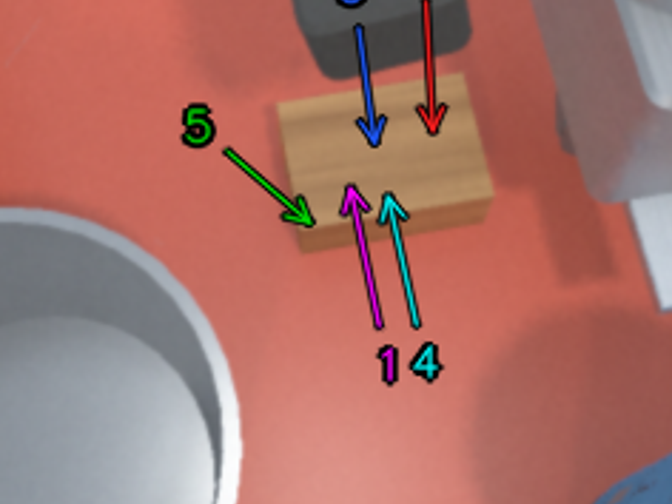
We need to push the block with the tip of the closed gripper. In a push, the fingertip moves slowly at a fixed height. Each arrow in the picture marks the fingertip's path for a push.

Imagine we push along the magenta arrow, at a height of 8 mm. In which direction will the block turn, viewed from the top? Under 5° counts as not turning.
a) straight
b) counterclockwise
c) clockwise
c
